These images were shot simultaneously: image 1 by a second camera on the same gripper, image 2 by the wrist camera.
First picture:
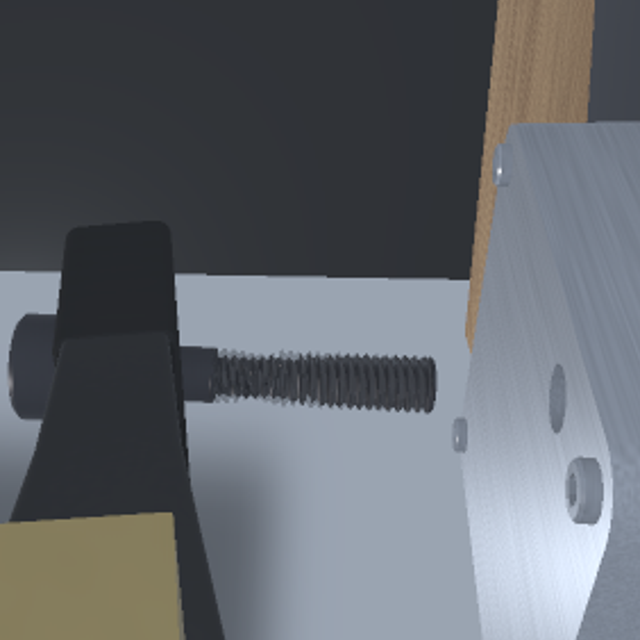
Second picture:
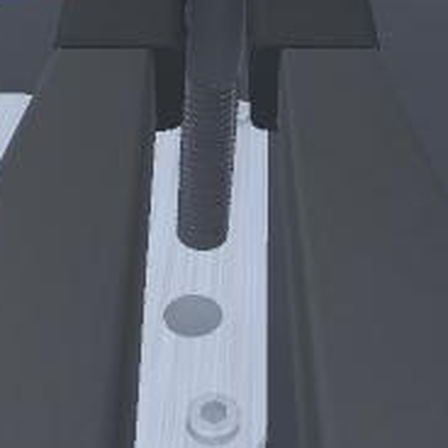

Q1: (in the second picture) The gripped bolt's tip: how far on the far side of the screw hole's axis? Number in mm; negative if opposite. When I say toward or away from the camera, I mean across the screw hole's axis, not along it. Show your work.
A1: The second picture: tip at (202, 233), screw hole at (193, 315)
The first picture: tip at (431, 385), screw hole at (557, 398)
Let g be the gap along the axis, d the offset away from the second picture's camera, and s the offset to the right in the second picture
s ≈ 1.2 mm
In the second picture it looks 8.7 mm out along the axis: 0.73 g + 0.69 d = 8.7
In the first picture it looks 11.7 mm out along the axis: 0.98 g + 0.18 d - 0.13 s = 11.7
Solving: g = 12.1 mm, d = -0.2 mm
So: -0.2

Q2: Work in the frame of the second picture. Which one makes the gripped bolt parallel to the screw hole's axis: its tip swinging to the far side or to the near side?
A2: Near side

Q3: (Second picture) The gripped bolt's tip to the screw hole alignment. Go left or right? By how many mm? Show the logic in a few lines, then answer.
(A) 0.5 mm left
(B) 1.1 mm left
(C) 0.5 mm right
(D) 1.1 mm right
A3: Tip at (202, 233), screw hole at (193, 315)
Gap along the axis ≈ 12.1 mm
Pushed straight in, it lands at (202, 316)
Its miss has a component of 9.7 px right
Scale that way ≈ 8.45 px/mm
Offset = 9.7 / 8.45 = 1.1 mm
So: B

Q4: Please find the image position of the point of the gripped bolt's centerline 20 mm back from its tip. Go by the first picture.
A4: (233, 376)

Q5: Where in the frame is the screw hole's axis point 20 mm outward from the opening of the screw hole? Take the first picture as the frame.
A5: (351, 389)

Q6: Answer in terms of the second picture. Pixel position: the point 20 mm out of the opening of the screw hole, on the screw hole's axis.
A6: (191, 175)

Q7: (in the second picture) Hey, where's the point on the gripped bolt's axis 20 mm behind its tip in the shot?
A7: (211, 87)

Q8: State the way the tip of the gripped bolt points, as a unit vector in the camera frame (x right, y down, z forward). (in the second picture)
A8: [-0.05, 0.88, 0.47]

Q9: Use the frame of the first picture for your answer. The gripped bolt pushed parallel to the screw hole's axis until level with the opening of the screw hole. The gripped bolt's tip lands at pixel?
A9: (559, 390)

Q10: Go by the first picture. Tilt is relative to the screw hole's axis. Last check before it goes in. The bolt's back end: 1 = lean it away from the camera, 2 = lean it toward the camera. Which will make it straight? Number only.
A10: 1
